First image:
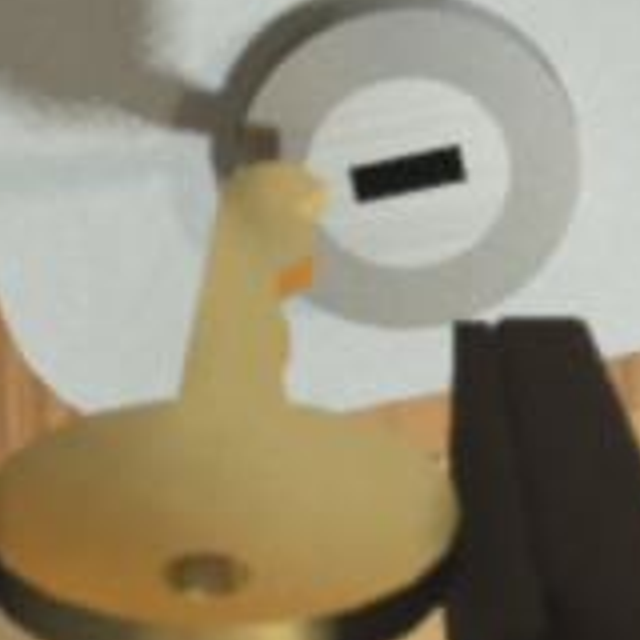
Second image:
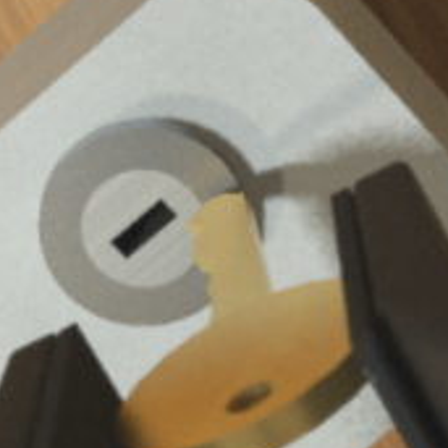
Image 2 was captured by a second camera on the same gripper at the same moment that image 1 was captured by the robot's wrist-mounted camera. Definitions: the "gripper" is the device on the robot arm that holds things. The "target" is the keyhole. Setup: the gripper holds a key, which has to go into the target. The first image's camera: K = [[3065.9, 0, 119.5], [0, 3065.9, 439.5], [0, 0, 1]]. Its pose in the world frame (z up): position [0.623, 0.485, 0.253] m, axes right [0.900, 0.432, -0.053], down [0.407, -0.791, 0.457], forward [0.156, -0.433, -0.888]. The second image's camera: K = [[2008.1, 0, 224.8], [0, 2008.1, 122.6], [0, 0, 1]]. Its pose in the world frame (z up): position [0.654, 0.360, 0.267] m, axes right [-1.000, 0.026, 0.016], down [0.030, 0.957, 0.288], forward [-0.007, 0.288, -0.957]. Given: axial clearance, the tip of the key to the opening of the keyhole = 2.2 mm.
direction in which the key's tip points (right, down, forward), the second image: [-0.06, -0.26, 0.96]
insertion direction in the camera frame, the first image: [0.05, -0.46, 0.89]
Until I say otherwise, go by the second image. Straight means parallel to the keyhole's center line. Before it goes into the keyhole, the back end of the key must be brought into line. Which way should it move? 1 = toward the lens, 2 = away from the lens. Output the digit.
2
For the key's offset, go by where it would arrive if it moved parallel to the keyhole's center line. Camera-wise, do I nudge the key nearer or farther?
farther
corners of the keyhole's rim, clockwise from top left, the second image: x=109, y=241, x=161, y=197, x=178, y=215, x=126, y=259
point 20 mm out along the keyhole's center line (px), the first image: x=418, y=315
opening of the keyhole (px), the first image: x=407, y=174
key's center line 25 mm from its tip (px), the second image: x=235, y=296
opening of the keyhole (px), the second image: x=143, y=228
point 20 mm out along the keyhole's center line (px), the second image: x=138, y=306
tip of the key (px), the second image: x=217, y=206
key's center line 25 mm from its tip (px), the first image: x=246, y=361
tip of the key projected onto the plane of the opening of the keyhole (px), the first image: x=278, y=162
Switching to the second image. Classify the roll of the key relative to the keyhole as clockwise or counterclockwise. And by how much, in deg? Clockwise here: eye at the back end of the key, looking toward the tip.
13 degrees clockwise
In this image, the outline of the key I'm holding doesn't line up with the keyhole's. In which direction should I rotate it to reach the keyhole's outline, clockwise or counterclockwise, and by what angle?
Counterclockwise, 13°.
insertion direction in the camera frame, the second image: [-0.02, -0.29, 0.96]
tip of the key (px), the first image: x=277, y=176
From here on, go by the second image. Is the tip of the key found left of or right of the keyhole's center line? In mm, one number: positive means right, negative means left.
7.0
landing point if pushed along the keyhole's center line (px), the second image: x=216, y=199
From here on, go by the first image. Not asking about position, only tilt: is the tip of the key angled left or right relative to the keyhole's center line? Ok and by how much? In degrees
3 degrees right
